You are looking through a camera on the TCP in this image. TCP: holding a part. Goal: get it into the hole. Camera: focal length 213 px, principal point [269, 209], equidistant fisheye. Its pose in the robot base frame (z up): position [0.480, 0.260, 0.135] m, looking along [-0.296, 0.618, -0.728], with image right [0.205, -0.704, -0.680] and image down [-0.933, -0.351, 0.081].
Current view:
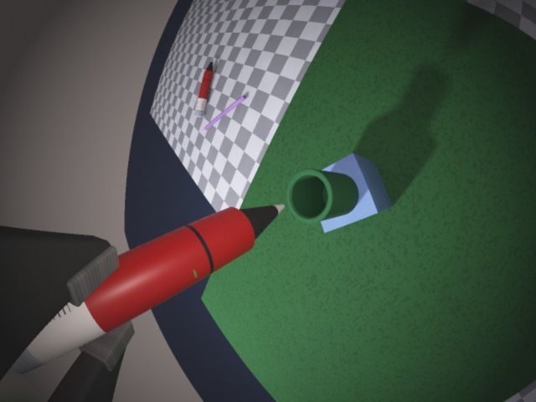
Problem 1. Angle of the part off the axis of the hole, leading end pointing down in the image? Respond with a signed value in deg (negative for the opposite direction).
-14

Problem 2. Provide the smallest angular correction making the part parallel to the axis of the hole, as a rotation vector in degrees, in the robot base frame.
[-5, 14, 0]

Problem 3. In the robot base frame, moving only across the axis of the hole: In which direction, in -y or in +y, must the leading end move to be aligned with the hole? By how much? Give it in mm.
1 mm +y

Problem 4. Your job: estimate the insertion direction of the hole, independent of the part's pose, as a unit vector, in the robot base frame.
[0.00, 0.00, -1.00]

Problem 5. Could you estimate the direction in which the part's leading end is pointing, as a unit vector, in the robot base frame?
[0.23, 0.08, -0.97]
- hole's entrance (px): [307, 196]
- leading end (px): [283, 206]
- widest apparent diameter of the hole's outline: 43 px
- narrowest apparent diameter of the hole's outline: 36 px
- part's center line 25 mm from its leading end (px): [239, 228]
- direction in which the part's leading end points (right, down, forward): [0.65, -0.32, 0.69]
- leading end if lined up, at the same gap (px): [282, 197]
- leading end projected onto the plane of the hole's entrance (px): [308, 203]
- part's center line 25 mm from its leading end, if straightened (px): [236, 211]
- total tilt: 14 degrees
